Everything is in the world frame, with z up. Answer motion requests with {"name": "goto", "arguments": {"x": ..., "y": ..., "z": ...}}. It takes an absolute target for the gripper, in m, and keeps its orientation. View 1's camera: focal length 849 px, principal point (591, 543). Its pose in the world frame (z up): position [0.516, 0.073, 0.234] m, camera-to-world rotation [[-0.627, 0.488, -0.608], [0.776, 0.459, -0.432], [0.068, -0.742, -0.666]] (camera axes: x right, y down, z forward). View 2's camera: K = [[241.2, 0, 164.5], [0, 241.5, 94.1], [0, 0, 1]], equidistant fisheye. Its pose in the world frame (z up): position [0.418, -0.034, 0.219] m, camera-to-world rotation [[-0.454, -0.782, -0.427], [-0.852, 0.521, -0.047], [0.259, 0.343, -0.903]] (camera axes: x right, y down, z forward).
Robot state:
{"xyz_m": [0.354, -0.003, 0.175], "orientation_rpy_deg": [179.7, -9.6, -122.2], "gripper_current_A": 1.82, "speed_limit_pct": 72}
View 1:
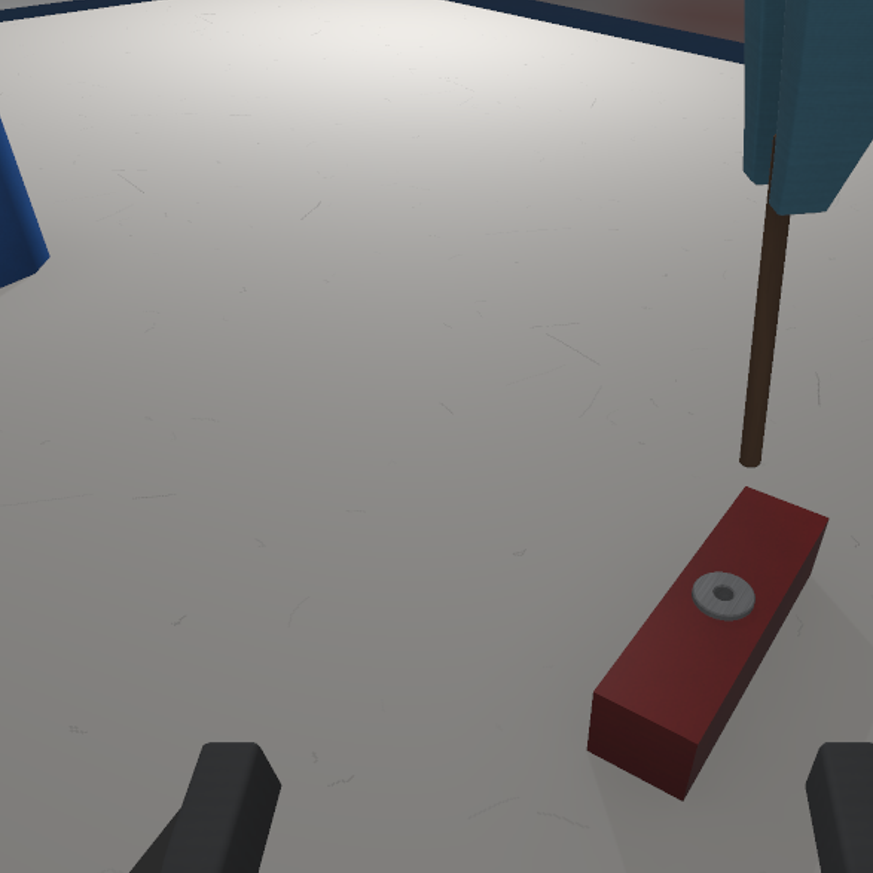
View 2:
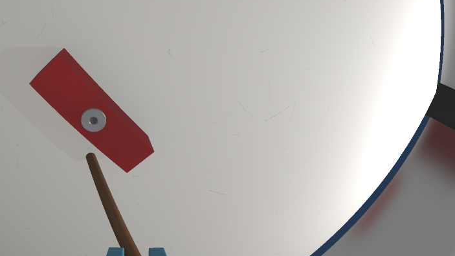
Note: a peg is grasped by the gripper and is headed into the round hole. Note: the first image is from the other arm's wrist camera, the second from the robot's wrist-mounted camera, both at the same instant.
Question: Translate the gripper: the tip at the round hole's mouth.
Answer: {"name": "goto", "arguments": {"x": 0.351, "y": -0.003, "z": 0.130}}

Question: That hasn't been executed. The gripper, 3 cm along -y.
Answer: {"name": "goto", "arguments": {"x": 0.354, "y": -0.033, "z": 0.175}}

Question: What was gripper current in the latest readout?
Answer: 1.82 A
